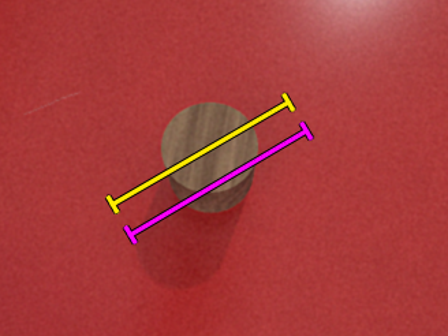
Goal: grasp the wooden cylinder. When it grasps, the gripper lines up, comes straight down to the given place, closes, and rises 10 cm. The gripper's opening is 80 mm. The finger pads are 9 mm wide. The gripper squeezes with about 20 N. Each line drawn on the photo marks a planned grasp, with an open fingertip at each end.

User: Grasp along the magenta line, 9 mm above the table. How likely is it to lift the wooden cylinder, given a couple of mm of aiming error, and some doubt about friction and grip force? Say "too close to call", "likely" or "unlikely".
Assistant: likely
